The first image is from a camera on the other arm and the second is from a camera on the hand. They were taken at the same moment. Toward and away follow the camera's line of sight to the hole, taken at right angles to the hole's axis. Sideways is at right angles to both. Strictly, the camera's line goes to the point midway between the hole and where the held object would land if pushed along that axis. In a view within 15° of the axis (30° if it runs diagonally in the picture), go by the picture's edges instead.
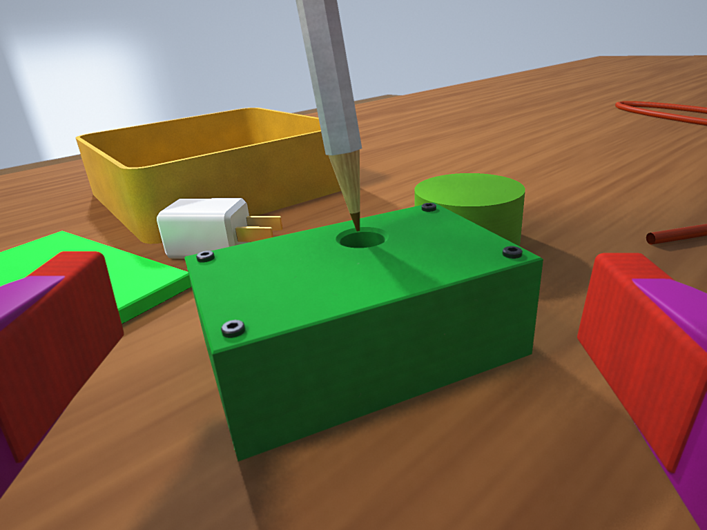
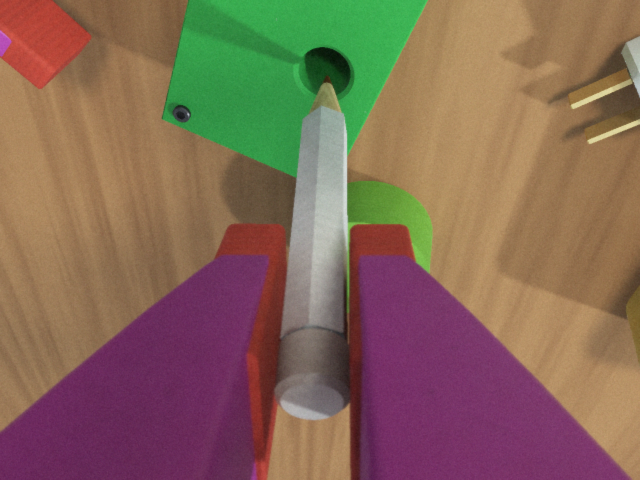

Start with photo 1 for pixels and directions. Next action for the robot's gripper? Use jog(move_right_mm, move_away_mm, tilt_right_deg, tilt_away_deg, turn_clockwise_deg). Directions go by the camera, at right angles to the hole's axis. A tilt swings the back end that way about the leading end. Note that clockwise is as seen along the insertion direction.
jog(1.1, -0.8, 6, -7, 0)
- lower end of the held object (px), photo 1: (358, 230)
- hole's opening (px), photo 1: (362, 237)
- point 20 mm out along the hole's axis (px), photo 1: (358, 171)
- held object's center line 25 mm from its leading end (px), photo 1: (342, 146)
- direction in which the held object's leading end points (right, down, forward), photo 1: [0.18, 0.93, 0.33]
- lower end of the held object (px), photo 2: (327, 77)
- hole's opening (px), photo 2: (323, 74)
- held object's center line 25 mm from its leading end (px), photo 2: (324, 129)
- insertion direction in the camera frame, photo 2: [0.18, -0.65, 0.73]
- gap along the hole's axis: 1.8 mm
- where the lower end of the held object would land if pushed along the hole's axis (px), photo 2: (328, 74)
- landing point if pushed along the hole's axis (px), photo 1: (358, 236)
